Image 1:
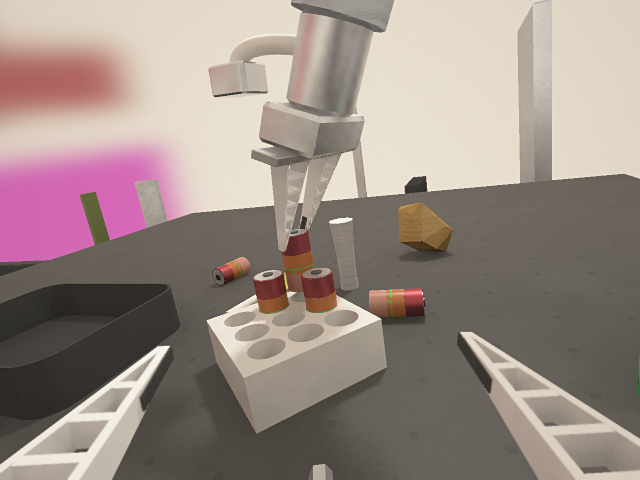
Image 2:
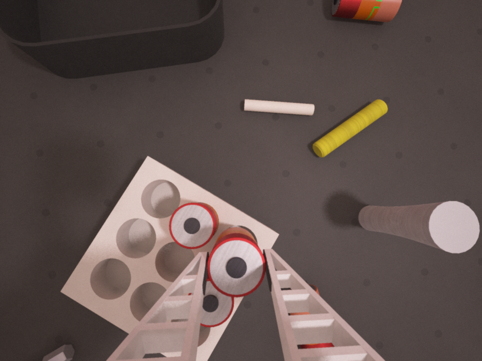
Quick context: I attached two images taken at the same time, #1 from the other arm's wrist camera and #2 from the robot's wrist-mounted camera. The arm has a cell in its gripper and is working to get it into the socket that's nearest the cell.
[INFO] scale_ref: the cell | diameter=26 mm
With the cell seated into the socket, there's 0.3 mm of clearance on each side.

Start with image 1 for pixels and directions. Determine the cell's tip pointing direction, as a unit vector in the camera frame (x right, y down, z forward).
[0.15, 0.96, 0.24]

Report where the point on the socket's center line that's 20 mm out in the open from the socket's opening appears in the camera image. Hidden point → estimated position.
(301, 274)

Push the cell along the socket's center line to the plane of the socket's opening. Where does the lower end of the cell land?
(304, 296)

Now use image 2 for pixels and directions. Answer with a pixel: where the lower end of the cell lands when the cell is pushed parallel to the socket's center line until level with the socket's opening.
(235, 245)

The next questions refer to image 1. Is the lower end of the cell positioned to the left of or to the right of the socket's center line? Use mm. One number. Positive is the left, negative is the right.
1

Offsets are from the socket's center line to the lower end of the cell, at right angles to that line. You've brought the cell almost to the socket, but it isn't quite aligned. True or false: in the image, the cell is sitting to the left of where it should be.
True

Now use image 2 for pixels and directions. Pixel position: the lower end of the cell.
(235, 247)

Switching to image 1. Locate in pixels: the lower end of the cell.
(302, 286)

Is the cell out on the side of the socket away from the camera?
No

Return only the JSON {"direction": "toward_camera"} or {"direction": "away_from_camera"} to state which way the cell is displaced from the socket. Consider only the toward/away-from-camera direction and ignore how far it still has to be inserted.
{"direction": "toward_camera"}

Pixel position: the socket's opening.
(305, 295)

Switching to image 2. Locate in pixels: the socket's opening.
(238, 245)

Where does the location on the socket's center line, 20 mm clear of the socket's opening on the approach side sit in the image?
(238, 250)

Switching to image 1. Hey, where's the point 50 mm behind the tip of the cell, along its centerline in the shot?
(293, 232)

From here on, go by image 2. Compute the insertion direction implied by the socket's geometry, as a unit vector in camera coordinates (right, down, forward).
[-0.03, 0.09, 1.00]
